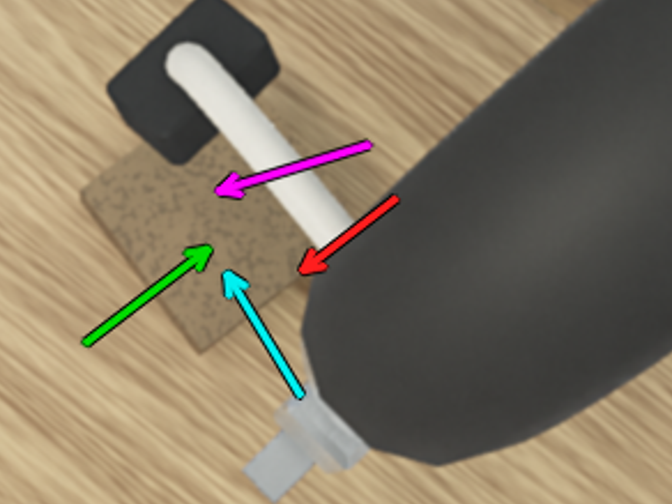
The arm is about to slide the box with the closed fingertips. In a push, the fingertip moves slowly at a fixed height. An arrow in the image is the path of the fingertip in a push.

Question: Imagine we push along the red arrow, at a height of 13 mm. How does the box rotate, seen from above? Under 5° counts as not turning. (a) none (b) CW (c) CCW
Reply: b
